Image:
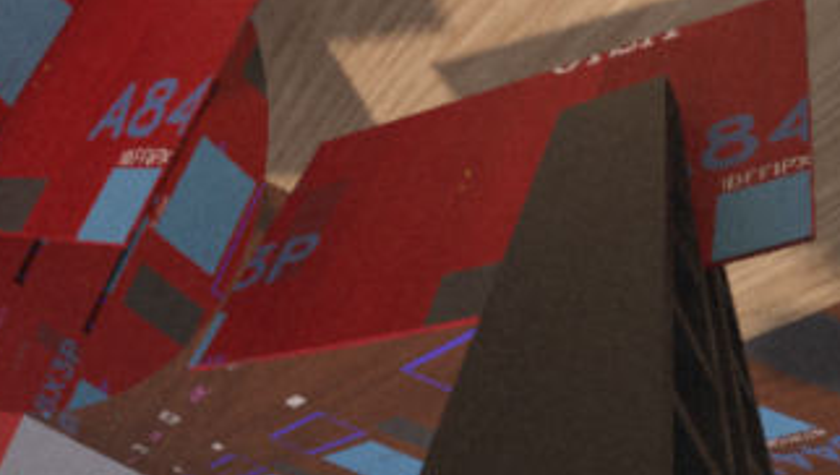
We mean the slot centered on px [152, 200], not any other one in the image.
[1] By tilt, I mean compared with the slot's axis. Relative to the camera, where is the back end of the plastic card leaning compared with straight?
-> Away from the camera

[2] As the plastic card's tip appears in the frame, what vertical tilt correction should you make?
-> Tip tilted up

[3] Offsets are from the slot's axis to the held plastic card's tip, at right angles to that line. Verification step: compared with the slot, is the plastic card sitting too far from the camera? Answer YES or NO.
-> NO

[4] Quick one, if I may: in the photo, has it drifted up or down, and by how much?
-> Down, 7 mm

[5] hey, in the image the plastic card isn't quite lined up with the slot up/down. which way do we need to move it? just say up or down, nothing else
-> up

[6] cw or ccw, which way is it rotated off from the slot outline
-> cw

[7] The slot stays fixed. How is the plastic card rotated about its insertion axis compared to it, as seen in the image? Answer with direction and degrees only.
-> clockwise 17 degrees
